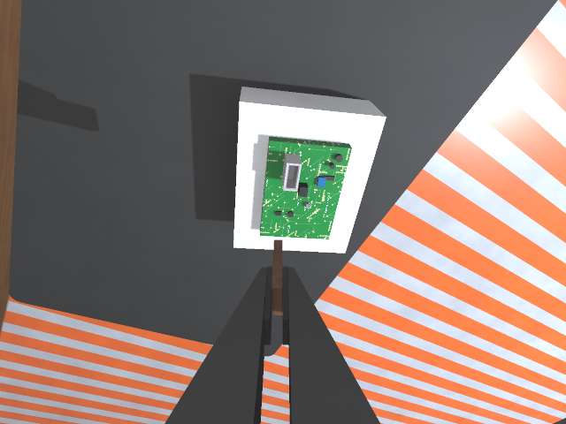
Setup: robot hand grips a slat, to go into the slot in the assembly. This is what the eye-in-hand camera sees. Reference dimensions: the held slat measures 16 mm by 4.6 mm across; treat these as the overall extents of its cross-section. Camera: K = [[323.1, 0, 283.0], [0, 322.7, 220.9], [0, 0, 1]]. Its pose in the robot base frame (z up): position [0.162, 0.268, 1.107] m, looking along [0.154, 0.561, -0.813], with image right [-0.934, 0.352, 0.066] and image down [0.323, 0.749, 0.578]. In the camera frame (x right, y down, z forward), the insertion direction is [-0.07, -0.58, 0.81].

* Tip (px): (278, 252)
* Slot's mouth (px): (292, 177)
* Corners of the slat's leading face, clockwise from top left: (273, 239), (282, 239), (282, 264), (274, 264)
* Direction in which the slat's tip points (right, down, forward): [0.00, -0.47, 0.88]
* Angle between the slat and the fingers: 0°
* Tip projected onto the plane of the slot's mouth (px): (272, 185)

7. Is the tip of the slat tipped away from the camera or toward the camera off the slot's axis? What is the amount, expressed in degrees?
8° away

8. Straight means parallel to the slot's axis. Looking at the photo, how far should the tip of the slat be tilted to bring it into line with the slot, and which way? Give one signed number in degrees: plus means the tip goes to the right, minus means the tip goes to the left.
-3°

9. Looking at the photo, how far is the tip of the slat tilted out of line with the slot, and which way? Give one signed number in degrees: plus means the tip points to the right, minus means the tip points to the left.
3°

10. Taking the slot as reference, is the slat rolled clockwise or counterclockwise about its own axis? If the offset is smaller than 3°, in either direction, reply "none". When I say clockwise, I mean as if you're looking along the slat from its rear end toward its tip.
Counterclockwise

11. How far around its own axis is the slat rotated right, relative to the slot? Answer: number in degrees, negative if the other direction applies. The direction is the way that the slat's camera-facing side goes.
-7

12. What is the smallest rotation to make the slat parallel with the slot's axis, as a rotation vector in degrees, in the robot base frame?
[-8, -1, 0]

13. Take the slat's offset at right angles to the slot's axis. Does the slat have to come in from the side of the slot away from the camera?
Yes

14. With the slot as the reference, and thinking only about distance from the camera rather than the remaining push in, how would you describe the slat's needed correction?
Closer to the camera

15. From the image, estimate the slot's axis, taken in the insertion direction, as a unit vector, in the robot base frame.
[0.00, 0.00, -1.00]

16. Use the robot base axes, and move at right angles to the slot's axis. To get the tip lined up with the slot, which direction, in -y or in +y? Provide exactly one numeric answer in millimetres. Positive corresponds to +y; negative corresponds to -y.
-0.6
